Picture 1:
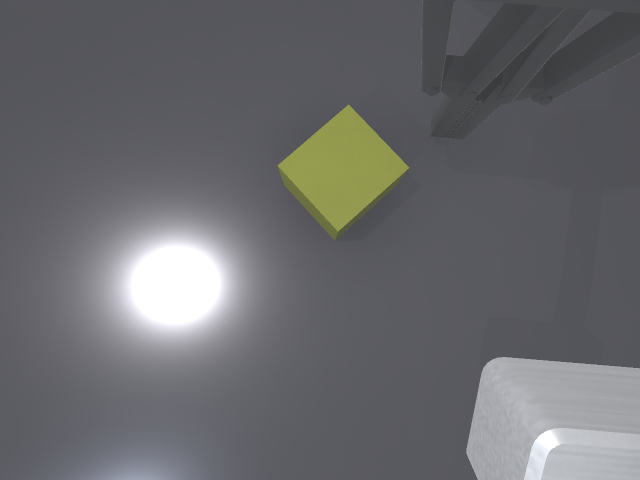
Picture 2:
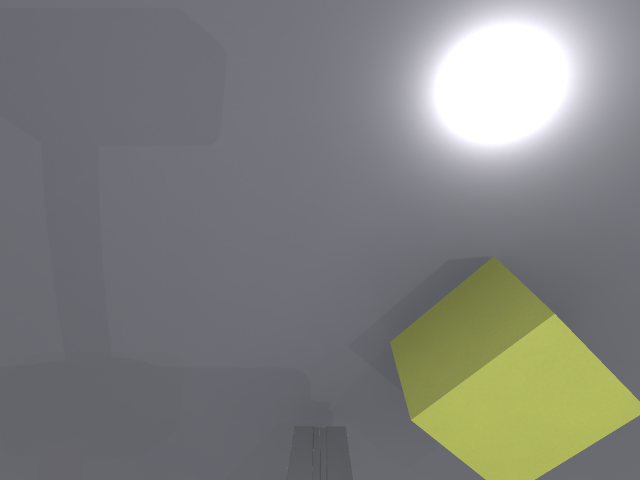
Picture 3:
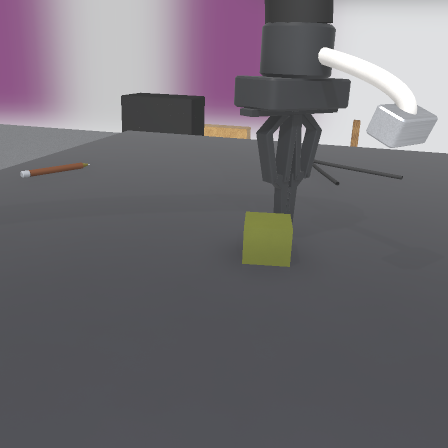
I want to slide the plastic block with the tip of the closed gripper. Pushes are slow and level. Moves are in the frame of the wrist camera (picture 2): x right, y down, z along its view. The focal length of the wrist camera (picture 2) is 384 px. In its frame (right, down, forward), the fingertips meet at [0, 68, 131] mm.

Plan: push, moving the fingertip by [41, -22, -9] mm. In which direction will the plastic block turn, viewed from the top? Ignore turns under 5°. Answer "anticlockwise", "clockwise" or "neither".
neither
